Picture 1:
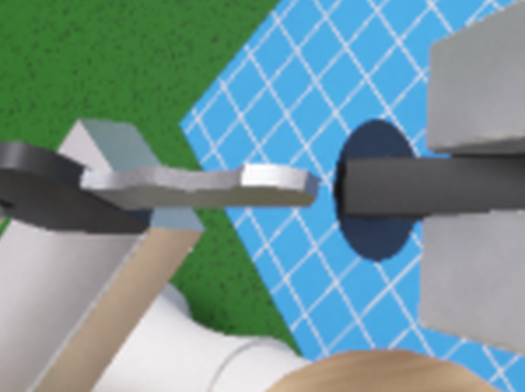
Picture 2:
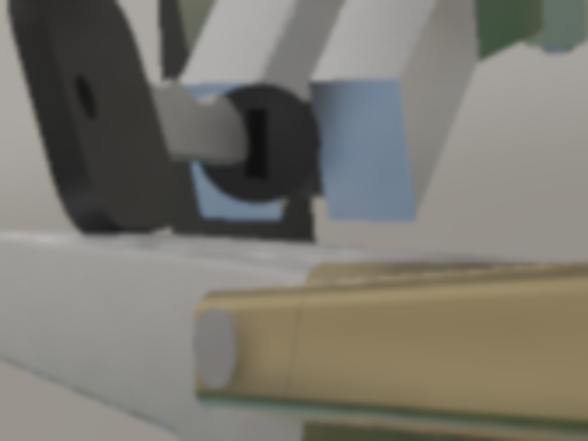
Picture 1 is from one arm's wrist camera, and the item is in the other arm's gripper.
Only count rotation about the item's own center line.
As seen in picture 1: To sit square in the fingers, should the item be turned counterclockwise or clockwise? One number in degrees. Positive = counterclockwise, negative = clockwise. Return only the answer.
17
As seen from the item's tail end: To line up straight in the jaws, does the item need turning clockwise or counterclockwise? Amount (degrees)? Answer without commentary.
17 degrees clockwise
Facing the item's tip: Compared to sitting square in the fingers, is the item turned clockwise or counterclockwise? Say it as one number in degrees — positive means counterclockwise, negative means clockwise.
-17
